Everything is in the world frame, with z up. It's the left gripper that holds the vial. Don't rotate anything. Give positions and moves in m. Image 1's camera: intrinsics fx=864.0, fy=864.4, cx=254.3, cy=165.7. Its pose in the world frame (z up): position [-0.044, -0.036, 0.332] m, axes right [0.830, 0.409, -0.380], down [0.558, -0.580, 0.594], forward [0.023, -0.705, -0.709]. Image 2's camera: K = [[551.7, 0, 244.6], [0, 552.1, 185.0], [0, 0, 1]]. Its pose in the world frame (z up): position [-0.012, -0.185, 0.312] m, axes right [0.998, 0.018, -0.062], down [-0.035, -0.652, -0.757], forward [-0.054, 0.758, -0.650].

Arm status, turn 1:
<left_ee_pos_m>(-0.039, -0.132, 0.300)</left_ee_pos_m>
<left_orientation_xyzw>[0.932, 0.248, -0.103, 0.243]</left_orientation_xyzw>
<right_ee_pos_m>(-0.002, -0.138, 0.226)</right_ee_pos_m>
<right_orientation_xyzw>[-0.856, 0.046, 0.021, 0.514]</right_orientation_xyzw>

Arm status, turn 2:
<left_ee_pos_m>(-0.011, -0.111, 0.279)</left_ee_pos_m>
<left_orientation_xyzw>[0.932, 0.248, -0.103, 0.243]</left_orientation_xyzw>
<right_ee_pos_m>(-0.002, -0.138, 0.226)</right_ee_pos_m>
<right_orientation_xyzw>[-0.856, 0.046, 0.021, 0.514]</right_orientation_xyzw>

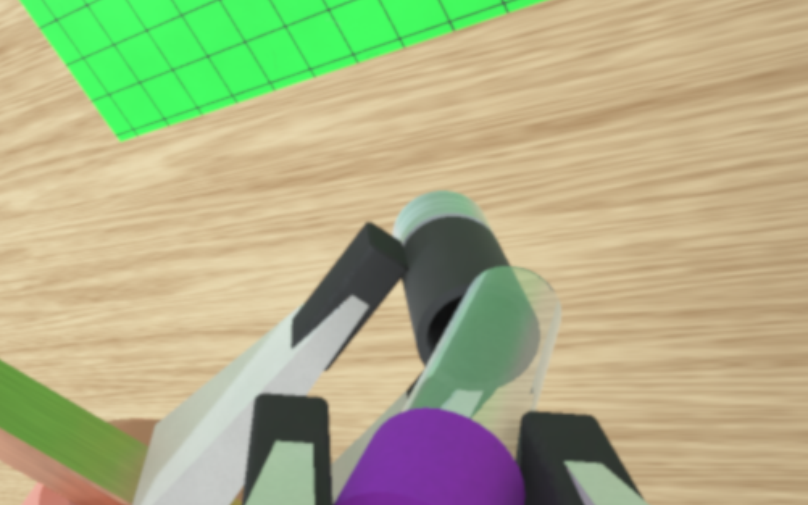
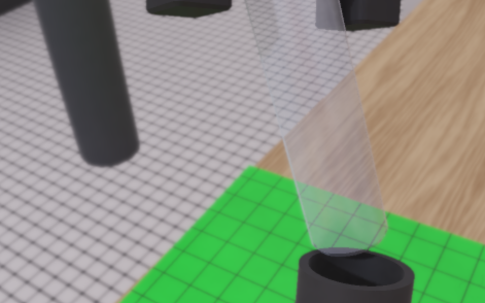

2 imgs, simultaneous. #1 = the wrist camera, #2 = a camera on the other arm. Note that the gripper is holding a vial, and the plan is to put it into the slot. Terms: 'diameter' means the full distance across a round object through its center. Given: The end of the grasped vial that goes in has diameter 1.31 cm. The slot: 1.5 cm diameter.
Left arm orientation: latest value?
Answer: [0.932, 0.248, -0.103, 0.243]
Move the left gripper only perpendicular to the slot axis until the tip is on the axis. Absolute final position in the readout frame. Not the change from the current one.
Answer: (-0.011, -0.118, 0.283)
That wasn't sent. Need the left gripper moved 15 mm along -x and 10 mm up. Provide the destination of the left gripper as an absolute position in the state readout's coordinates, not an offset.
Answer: (-0.026, -0.111, 0.289)
